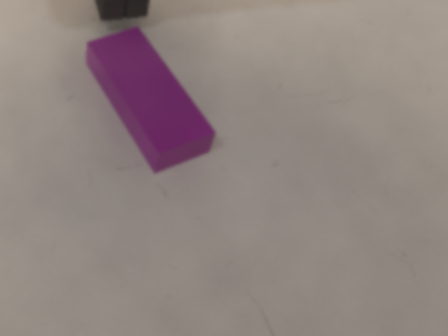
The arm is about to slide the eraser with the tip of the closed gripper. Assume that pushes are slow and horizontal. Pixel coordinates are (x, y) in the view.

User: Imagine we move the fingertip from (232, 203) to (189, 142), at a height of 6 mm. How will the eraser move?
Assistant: It slides along with almost no turn.
